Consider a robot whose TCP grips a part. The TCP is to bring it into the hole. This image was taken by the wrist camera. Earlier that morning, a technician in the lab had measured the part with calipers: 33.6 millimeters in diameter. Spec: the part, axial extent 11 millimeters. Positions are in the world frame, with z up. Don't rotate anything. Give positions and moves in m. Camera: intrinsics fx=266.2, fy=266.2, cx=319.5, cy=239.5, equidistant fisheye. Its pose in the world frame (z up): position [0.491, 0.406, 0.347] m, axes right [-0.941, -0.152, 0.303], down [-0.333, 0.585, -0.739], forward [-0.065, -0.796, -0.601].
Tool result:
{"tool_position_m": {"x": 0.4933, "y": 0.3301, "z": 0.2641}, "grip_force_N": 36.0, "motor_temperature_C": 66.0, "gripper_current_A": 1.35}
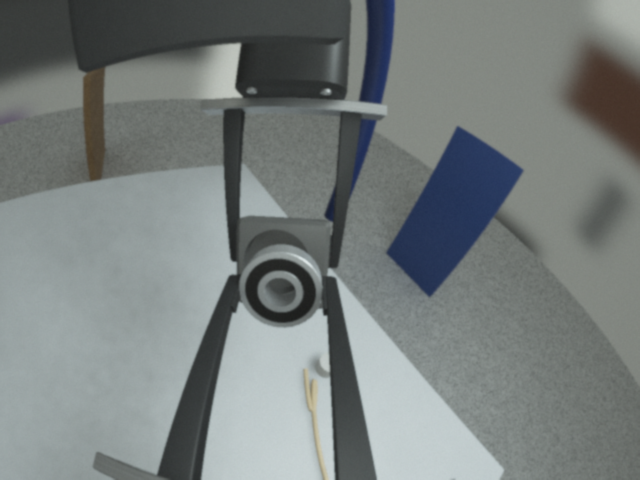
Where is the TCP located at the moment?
{"x": 0.4933, "y": 0.3301, "z": 0.2641}
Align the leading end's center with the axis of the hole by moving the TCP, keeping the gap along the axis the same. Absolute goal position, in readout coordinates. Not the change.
{"x": 0.4999, "y": 0.3294, "z": 0.2653}
